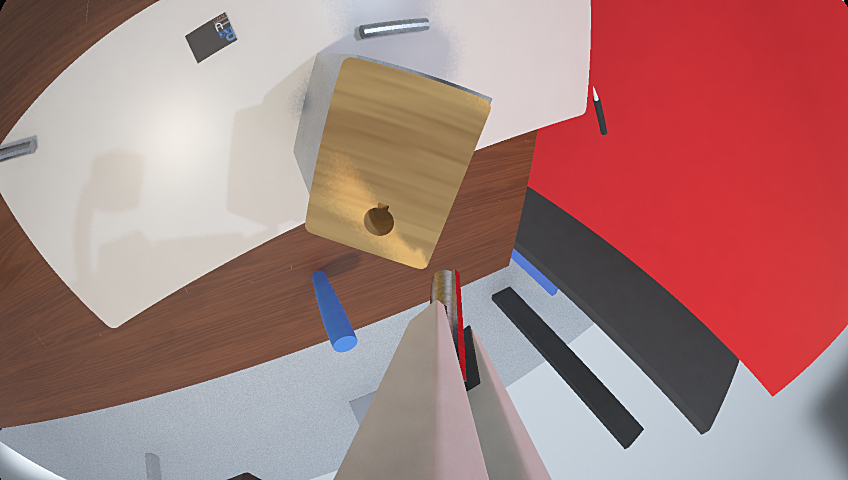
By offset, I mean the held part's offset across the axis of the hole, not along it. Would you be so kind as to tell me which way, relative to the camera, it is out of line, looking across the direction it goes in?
Away from the camera
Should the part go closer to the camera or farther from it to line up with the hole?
Closer
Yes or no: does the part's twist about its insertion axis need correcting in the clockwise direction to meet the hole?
No
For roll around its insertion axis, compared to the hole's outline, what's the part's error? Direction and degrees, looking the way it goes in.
Clockwise 26°
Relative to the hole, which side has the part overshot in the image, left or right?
Right
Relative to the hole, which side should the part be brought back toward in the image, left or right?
Left
